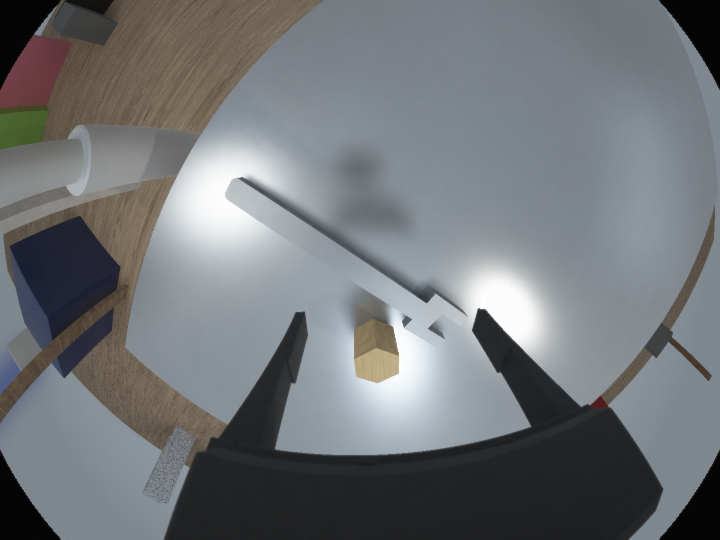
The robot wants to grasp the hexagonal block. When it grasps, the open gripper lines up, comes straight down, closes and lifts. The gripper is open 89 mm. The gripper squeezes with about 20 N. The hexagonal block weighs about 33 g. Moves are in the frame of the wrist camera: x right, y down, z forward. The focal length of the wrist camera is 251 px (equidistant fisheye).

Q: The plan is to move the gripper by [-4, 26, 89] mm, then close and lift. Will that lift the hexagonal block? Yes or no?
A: No
